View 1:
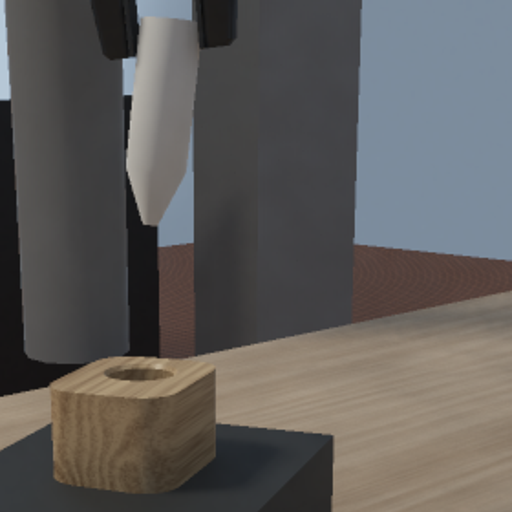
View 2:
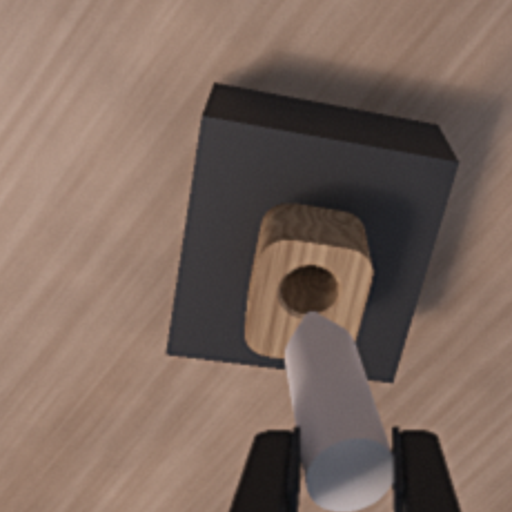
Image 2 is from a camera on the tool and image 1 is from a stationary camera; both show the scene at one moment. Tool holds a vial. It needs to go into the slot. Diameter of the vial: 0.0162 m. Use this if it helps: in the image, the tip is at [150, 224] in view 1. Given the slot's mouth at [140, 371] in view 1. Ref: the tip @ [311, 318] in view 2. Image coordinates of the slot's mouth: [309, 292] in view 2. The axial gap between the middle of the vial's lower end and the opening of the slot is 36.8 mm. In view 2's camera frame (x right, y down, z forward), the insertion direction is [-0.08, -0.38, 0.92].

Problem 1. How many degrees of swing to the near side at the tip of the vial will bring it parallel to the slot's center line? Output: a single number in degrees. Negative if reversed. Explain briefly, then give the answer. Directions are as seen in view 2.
Tip at [311, 318]
50 mm back along its center line: [349, 467]
If it were straight, that would be at [318, 483]
The difference has a component of 11.9 px to the near side
At about 4.17 px/mm, that's 11.9 / 4.17 = 2.9 mm
Its back end leans asin(2.9 / 50) = 3° that way, so its tip points to the far side
Final answer: 3
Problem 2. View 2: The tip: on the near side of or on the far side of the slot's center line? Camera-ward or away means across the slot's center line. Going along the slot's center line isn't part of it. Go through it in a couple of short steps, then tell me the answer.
View 2: tip at [311, 318], slot at [309, 292]
View 1: tip at [150, 224], slot at [140, 371]
Let g be the gap along the axis, d the offset away from view 2's camera, and s the offset to the right in view 2
s ≈ 0.2 mm
In view 2 it looks 6.4 mm out along the axis: 0.55 g + 0.84 d = 6.4
In view 1 it looks 39.5 mm out along the axis: 0.97 g - 0.23 d - 0.05 s = 39.5
Solving: g = 36.8 mm, d = -16.5 mm
Final answer: near side
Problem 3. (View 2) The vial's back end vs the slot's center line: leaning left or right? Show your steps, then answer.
Tip at [311, 318]
50 mm back along its center line: [349, 467]
If it were straight, that would be at [318, 483]
The difference has a component of 31.6 px right
At about 5.56 px/mm, that's 31.6 / 5.56 = 5.7 mm
Its back end leans asin(5.7 / 50) = 7° that way, so its tip points left
Final answer: right
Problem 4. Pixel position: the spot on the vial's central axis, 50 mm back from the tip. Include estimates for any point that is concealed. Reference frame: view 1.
[170, 29]
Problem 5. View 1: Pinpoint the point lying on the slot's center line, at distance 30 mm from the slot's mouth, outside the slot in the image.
[138, 258]
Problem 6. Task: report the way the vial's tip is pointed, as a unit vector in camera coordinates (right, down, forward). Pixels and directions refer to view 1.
[-0.10, 0.96, 0.26]
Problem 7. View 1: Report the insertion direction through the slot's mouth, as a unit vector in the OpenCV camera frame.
[0.03, 0.96, 0.29]
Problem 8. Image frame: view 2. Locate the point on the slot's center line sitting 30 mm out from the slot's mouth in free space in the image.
[312, 355]
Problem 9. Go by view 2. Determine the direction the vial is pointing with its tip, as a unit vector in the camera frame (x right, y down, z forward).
[-0.19, -0.32, 0.93]
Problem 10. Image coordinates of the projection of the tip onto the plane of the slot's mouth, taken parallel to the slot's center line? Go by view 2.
[308, 244]
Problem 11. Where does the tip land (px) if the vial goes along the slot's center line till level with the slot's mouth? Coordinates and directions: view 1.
[152, 358]
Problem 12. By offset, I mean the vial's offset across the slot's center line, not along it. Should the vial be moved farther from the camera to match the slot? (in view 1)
No
